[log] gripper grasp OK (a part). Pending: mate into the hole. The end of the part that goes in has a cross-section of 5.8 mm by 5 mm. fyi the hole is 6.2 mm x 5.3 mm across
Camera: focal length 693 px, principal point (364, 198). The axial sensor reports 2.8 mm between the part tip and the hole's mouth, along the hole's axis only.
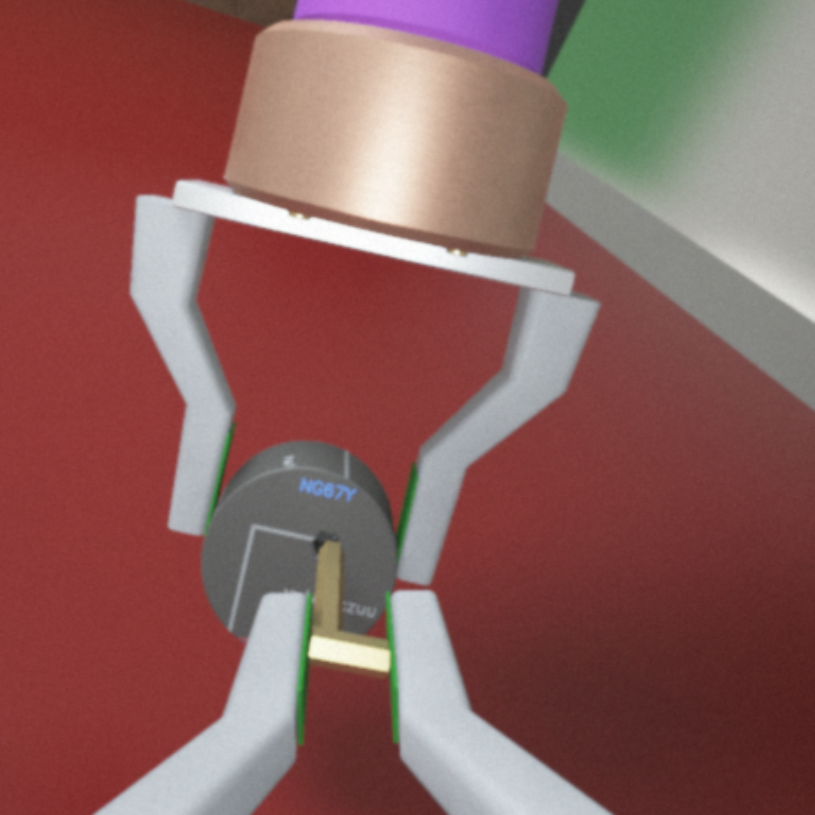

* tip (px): (331, 551)
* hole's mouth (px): (325, 546)
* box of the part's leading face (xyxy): [319, 540, 344, 563]
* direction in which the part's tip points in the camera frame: [-0.02, -0.03, 1.00]
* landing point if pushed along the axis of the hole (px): (332, 545)
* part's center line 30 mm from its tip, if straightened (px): (326, 641)

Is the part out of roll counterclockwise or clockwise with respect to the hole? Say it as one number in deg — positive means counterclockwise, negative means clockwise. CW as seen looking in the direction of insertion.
1

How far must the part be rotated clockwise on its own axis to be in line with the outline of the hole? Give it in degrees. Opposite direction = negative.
1

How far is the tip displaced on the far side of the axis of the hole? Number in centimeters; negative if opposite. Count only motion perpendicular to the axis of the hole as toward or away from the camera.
-0.04

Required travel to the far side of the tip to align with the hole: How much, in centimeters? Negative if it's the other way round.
0.04

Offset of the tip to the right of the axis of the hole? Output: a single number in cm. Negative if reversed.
0.14
